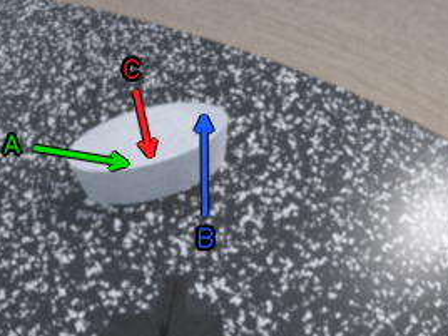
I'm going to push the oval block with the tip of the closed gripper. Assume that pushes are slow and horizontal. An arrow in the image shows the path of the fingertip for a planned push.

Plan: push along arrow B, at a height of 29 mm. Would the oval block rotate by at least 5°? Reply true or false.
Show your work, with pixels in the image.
The push goes from (204, 214) to (203, 117).
In the image, it goes mostly up.
The center of mass is at (151, 154). Projected to the push's height, it's at (150, 147).
The push's line passes right of the center of mass.
Pushing up, right of the center of mass, turns it counterclockwise.
Answer: true
